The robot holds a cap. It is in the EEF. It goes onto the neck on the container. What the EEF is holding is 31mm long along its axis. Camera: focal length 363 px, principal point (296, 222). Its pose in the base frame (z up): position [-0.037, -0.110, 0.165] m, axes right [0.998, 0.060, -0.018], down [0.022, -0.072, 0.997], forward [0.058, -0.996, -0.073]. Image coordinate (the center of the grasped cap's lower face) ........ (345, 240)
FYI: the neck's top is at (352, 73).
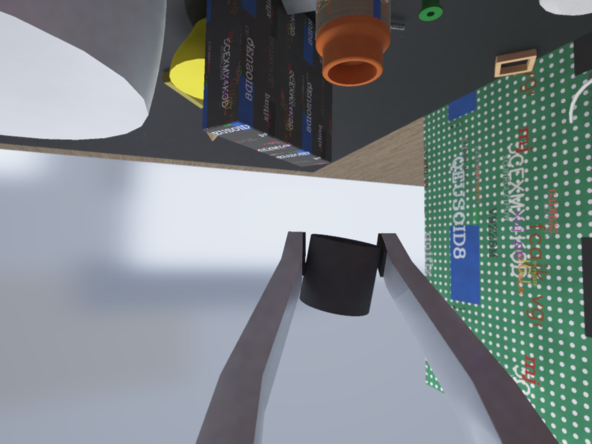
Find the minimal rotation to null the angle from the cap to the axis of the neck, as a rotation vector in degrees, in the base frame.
[-7, 9, 0]
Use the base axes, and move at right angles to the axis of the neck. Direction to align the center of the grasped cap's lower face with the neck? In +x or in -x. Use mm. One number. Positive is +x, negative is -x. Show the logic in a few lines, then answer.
Move right ≈ 2.5 mm, along [0.98, 0.20, 0.00]
Move away from the camera ≈ -3.7 mm, along [0.20, -0.98, 0.00]
x: 2.5 × 0.98 + -3.7 × 0.2 = 1.7 mm
Answer: 1.7
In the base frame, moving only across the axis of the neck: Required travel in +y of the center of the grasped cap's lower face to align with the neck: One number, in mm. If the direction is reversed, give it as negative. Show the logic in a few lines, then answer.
Move right ≈ 2.5 mm, along [0.98, 0.20, 0.00]
Move away from the camera ≈ -3.7 mm, along [0.20, -0.98, 0.00]
y: 2.5 × 0.2 + -3.7 × -0.98 = 4.1 mm
Answer: 4.1
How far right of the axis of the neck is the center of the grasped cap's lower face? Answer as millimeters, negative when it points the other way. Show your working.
Leading end at (345, 240), neck at (352, 73)
Gap along the axis ≈ 79.5 mm
Pushed straight on, it lands at (346, 77)
Its miss has a component of 5.2 px left
Scale that way ≈ 2.1 px/mm
Offset = 5.2 / 2.1 = 2.5 mm
Answer: -2.5
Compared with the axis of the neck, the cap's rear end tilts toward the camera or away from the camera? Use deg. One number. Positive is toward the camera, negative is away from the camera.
-6
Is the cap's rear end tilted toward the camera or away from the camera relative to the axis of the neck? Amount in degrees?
Away, 6°
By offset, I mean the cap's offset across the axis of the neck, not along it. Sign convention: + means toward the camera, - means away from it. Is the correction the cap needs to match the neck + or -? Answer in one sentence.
The correction is +.
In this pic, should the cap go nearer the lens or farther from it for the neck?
Nearer
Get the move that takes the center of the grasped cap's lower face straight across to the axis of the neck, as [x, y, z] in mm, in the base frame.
[1.7, 4.1, 0.0]
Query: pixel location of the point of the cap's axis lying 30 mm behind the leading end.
(334, 302)
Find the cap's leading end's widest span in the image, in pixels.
71 px
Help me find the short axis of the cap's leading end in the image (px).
5 px
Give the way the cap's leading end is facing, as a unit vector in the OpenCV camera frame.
[0.17, -0.98, -0.05]
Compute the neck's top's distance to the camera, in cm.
18.9 cm
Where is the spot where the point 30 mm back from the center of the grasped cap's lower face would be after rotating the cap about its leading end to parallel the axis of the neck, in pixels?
(345, 304)
